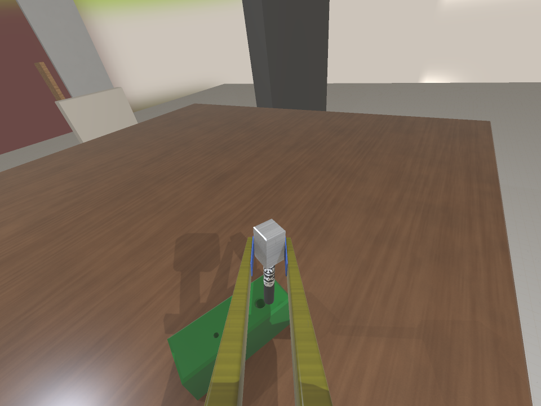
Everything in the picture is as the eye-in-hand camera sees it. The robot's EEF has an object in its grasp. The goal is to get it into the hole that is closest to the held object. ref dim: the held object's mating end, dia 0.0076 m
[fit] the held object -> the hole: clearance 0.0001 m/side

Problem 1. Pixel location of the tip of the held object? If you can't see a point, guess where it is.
(269, 300)
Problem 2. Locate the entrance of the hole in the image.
(260, 302)
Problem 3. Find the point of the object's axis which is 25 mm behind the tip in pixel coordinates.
(269, 280)
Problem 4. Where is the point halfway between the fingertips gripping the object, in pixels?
(269, 242)
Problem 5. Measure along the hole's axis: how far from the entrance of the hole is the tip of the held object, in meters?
0.0072 m
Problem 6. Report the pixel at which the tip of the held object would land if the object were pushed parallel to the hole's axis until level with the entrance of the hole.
(270, 305)
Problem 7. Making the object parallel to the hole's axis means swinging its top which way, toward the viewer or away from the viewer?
Away
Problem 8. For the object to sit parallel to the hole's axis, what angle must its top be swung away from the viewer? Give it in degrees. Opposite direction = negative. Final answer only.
2
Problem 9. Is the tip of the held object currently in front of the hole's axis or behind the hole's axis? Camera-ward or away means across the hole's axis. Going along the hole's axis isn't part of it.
In front
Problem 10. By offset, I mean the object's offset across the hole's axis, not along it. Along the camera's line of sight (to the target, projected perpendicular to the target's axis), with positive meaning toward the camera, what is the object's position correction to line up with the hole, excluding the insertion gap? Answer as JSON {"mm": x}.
{"mm": -4.2}
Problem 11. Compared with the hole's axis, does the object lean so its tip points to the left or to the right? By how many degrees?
6° left
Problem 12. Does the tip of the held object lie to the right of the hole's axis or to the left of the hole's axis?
Right
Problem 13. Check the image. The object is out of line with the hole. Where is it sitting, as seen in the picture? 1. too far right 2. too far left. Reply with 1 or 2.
1
